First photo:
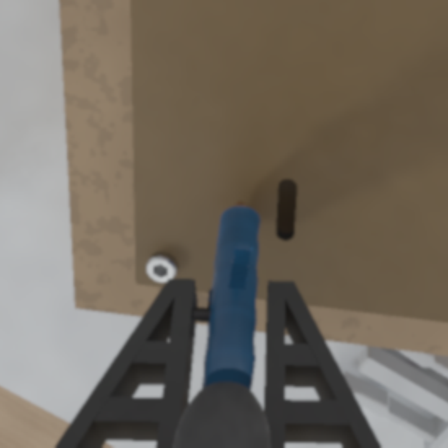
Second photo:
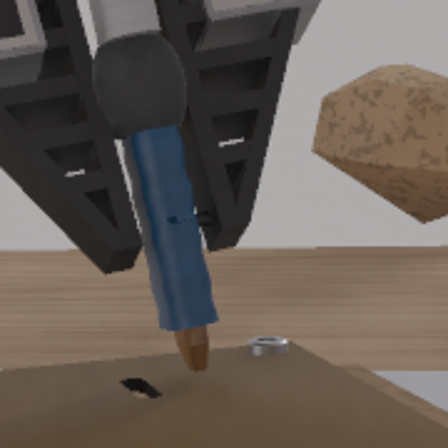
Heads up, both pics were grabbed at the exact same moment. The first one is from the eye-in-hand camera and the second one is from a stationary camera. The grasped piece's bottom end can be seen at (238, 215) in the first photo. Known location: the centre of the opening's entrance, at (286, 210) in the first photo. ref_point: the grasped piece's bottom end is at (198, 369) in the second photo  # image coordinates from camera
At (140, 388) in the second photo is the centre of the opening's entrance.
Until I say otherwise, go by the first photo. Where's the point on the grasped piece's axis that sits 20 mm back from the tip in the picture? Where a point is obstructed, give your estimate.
(231, 318)
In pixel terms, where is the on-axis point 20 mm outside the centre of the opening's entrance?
(272, 294)
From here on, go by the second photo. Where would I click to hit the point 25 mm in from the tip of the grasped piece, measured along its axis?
(160, 189)
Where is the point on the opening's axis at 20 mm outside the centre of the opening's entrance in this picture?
(132, 241)
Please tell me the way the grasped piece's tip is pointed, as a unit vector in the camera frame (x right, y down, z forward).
[0.20, 0.98, 0.08]
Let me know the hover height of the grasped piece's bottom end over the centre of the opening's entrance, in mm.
1.6
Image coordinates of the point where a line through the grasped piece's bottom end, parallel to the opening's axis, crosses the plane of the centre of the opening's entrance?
(198, 380)
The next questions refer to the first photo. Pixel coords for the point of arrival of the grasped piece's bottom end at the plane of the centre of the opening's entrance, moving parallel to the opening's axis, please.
(240, 209)
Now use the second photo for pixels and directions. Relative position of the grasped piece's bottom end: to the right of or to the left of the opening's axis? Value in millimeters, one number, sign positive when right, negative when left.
8.0
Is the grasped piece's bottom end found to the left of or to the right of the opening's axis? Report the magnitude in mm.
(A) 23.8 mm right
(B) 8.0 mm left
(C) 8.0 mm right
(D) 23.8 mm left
C
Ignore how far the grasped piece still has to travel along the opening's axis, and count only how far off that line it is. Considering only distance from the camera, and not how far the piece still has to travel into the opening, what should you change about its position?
Move it closer to the camera
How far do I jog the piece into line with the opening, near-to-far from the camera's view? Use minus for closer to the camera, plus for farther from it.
-3.0 mm
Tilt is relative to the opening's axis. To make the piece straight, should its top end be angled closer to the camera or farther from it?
It should be angled closer to the camera.
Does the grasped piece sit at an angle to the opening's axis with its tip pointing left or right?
Right
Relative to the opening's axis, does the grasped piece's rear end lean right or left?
Left
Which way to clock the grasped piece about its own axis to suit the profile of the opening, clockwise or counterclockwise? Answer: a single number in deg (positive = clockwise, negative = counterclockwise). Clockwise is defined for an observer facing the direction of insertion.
-6
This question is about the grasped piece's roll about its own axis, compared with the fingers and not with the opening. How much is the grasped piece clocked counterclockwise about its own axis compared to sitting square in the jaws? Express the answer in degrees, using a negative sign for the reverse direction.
-6
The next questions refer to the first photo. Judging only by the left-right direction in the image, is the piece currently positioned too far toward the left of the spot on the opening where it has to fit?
Yes
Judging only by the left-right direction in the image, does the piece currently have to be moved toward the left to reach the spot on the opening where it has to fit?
No
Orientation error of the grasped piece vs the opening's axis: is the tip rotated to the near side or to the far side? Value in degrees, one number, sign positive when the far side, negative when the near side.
-9
